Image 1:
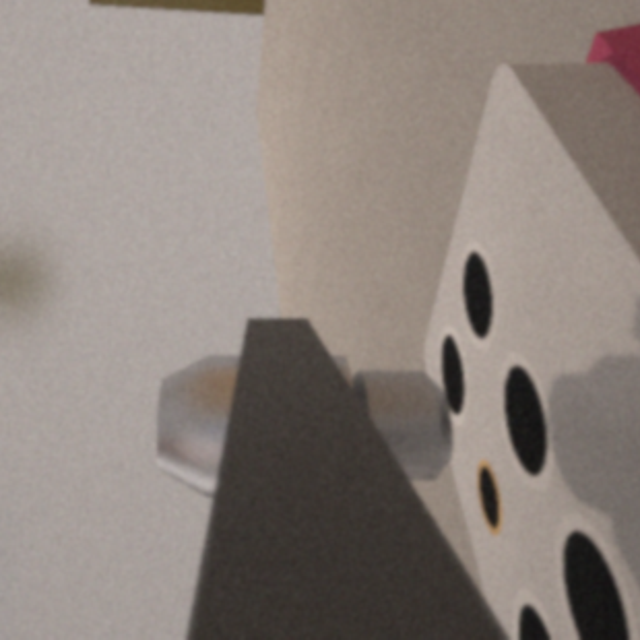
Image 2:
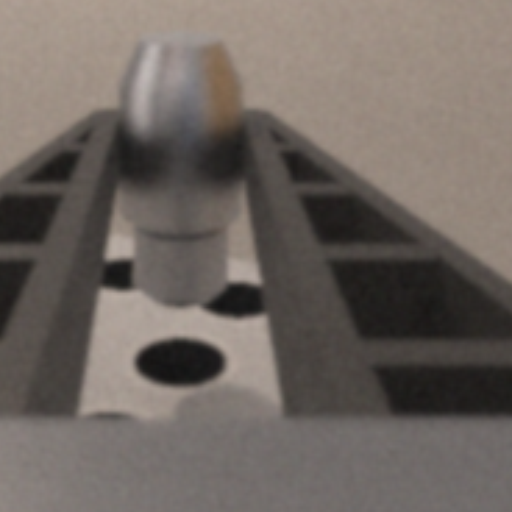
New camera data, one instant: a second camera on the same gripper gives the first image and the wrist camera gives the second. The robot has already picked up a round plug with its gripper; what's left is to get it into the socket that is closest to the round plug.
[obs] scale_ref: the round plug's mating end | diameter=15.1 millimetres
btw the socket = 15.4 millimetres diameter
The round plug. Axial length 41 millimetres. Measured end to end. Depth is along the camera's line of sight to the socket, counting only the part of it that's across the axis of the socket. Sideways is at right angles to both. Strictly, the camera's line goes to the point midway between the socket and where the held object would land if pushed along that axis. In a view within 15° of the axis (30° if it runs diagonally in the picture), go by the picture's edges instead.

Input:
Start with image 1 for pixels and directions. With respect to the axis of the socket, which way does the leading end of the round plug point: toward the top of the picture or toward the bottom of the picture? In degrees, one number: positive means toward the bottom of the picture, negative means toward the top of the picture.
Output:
0

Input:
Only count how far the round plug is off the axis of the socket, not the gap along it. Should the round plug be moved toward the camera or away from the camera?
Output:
away from the camera

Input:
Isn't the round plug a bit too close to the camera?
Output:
Yes
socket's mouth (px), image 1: (524,418)
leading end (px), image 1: (441,424)
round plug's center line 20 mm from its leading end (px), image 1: (305,423)
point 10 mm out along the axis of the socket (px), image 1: (456,418)
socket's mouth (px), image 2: (180,361)
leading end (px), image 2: (180,292)
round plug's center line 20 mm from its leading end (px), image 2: (180,172)
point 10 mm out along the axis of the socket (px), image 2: (180,303)
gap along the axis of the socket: 12.6 mm
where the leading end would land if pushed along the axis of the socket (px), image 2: (180,365)
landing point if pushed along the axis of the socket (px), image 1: (527,424)
